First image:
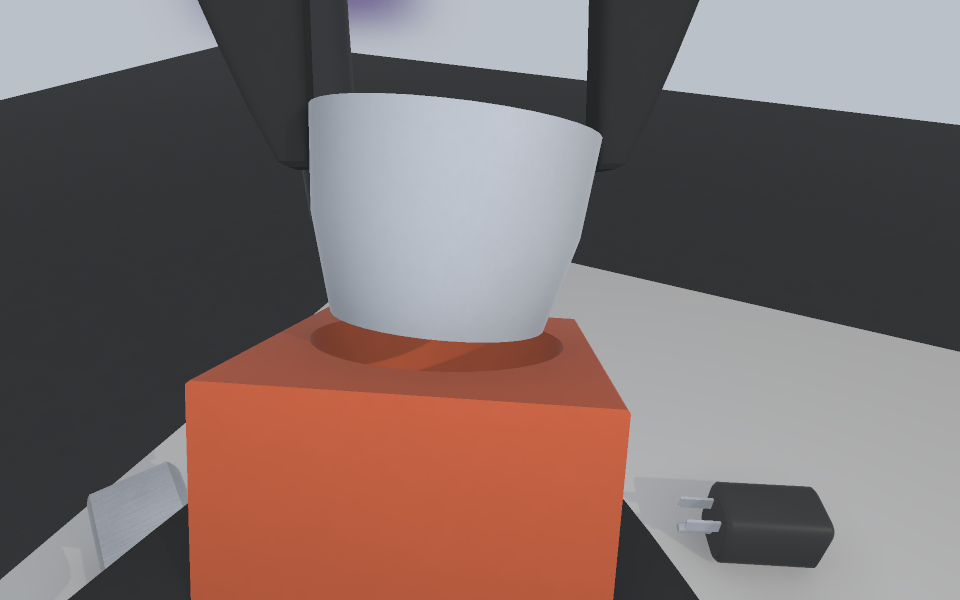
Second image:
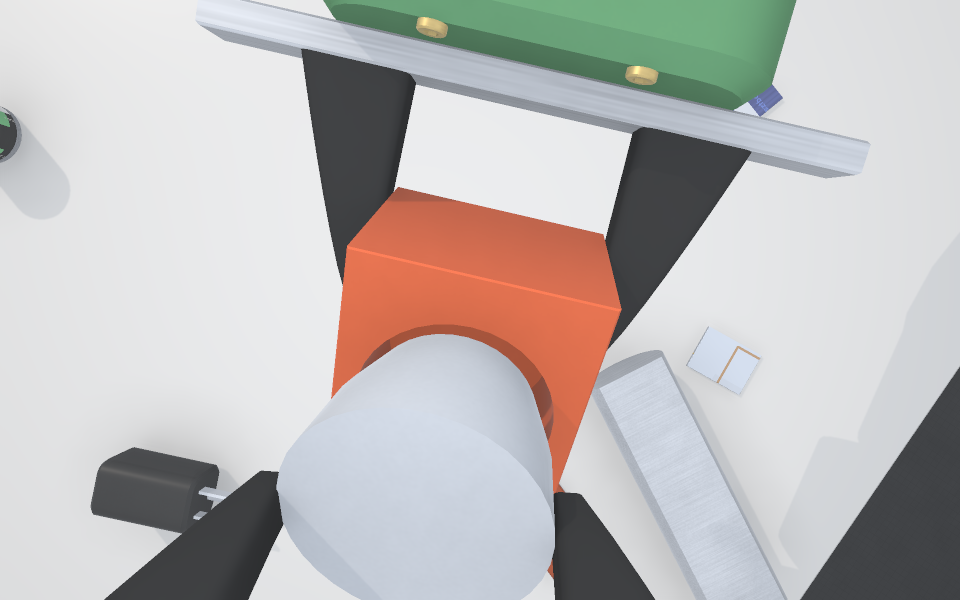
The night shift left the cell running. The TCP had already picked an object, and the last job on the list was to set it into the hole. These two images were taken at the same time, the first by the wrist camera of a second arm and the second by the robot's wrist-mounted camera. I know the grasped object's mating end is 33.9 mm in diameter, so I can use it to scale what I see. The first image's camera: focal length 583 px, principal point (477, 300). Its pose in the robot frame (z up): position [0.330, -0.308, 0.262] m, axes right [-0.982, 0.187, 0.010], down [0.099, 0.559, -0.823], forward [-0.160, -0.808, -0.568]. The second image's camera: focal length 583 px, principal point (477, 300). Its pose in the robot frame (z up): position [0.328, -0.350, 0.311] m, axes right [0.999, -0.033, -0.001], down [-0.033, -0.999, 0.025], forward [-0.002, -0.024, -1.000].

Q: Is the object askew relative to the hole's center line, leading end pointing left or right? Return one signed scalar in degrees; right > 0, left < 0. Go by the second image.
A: 3
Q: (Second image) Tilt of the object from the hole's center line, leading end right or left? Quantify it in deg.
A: Right, 3 degrees
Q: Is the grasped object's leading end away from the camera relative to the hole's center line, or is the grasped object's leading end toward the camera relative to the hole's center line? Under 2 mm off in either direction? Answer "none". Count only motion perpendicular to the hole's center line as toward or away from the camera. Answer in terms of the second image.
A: Toward
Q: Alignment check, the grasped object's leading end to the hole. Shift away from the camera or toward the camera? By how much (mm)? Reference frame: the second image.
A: Away, 3.6 mm
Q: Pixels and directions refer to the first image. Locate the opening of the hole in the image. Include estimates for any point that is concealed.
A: (438, 337)
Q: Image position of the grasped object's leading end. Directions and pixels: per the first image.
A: (438, 317)
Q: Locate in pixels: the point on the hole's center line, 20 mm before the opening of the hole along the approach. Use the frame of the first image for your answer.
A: (444, 190)
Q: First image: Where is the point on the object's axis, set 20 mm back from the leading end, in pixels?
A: (453, 162)
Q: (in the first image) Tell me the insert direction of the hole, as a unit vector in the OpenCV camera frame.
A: [-0.05, 0.99, 0.16]
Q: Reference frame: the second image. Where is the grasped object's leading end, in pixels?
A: (451, 408)
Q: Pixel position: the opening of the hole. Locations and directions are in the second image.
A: (452, 412)
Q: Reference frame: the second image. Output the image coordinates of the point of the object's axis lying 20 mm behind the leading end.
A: (420, 498)
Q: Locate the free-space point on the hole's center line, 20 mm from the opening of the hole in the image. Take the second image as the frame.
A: (431, 499)
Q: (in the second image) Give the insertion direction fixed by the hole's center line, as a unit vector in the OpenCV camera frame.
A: [0.11, -0.44, 0.89]
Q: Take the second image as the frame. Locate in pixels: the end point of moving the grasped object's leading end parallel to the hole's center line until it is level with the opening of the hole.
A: (454, 395)
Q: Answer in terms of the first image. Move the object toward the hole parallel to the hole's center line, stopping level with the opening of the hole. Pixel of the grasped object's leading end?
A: (437, 343)
